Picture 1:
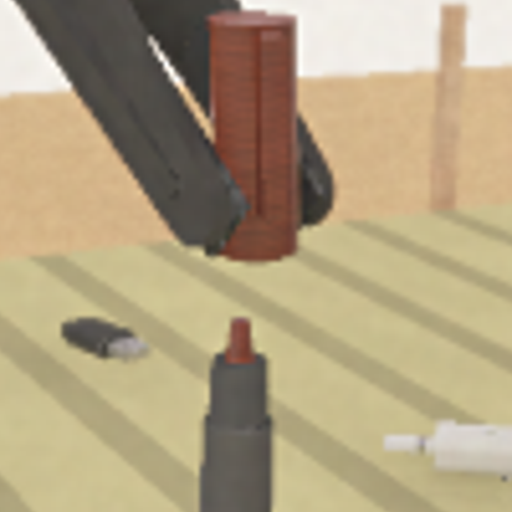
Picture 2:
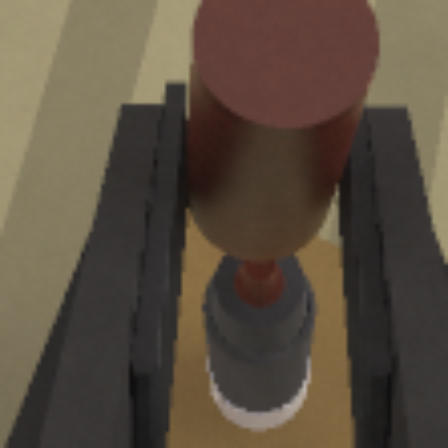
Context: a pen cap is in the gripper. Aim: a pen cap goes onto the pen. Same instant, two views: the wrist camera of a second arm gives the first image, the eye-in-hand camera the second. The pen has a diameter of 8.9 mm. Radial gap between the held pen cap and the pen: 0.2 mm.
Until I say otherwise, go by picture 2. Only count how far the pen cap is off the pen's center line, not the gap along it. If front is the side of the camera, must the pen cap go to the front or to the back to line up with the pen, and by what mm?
To the front, 3.2 mm.
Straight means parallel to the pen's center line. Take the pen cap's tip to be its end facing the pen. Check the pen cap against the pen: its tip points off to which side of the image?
Left
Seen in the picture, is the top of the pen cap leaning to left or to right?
right
